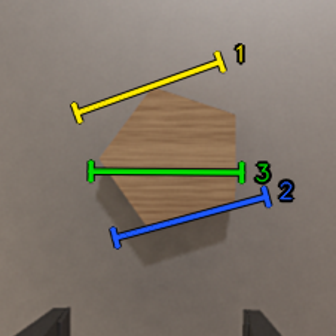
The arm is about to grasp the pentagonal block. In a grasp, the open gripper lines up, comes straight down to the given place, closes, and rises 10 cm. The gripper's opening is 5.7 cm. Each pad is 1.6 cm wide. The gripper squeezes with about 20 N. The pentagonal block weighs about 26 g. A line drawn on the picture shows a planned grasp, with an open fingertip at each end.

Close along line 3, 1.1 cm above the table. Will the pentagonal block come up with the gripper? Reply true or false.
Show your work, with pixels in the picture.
Open fingertips: (90, 171) and (241, 172)
Way in: clear.
The fingers overlap it by 1.3 cm from their tips.
Width at the pads: 4.9 cm
Once gripped, the pads press on it head-on.
Weight: about 26 g
Center of mass: (175, 156), 0.6 cm horizontally from the middle of where it's gripped
The pads can hold that.
Answer: true
